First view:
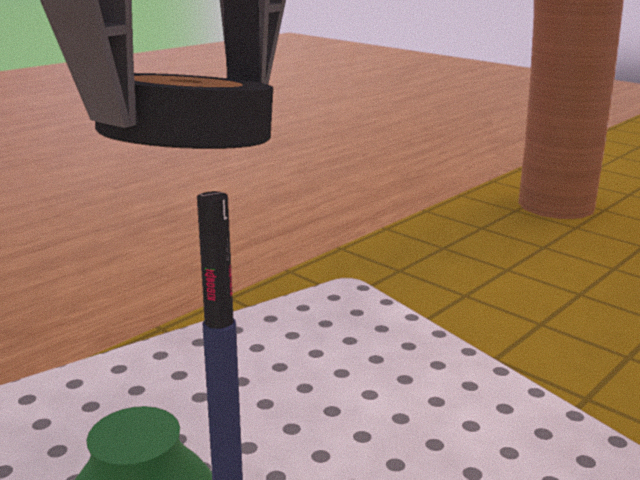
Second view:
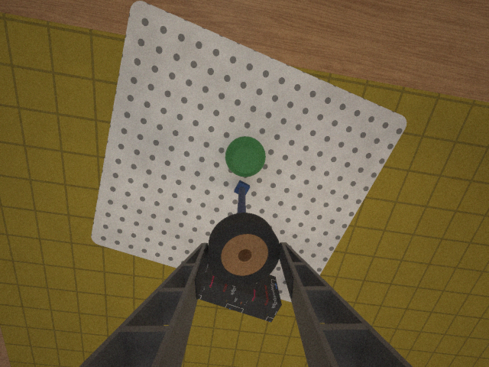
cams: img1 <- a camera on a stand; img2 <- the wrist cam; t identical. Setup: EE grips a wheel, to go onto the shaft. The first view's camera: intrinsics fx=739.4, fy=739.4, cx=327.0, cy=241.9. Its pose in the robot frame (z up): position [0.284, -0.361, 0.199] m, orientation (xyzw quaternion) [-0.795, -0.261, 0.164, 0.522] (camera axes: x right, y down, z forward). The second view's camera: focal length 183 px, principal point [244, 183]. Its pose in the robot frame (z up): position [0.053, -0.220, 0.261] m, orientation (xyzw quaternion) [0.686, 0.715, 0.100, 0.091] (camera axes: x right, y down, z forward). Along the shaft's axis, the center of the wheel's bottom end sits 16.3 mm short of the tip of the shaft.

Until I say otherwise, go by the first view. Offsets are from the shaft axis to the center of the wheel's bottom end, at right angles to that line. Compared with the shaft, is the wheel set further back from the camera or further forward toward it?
Further back
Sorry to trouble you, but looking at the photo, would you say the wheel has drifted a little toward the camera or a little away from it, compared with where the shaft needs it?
away
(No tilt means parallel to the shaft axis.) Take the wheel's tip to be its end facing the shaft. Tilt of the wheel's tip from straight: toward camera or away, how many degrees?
Toward, 7°
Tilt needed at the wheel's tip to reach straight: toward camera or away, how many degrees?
Away, 7°
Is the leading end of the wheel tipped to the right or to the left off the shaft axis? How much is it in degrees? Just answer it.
Left, 5°
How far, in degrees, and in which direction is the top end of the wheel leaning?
5° to the right
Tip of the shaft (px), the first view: [212, 196]
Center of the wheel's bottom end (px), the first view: [185, 134]
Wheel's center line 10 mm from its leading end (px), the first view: [185, 99]
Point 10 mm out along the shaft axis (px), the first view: [210, 162]
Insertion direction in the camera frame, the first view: [-0.01, 0.92, 0.40]
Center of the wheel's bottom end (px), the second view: [241, 242]
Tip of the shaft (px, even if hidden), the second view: [240, 242]
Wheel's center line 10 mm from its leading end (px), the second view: [243, 250]
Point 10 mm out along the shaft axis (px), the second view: [240, 249]
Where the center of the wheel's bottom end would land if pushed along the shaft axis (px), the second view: [242, 231]
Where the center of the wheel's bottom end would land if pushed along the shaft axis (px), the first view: [188, 188]
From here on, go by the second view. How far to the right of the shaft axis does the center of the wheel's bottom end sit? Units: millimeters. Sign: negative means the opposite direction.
+1
